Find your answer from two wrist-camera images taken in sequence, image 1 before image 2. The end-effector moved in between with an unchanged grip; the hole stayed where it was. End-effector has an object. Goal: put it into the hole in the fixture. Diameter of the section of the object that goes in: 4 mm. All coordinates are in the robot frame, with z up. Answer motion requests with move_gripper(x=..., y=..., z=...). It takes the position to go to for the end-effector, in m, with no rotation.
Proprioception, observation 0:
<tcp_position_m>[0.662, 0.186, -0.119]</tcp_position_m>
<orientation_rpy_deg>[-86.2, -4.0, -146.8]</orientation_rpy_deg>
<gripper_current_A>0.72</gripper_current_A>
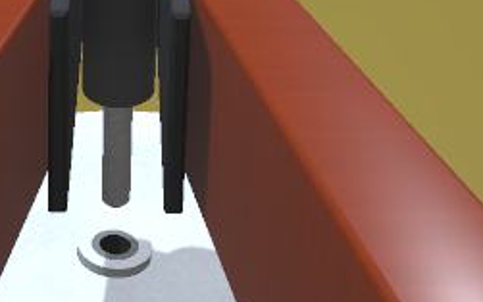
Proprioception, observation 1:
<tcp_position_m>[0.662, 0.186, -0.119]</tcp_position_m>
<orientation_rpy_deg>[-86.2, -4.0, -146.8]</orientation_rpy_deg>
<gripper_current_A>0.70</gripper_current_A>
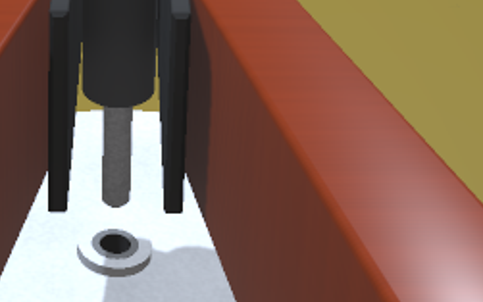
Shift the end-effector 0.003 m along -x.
move_gripper(x=0.659, y=0.186, z=-0.119)
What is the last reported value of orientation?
[-86.2, -4.0, -146.8]
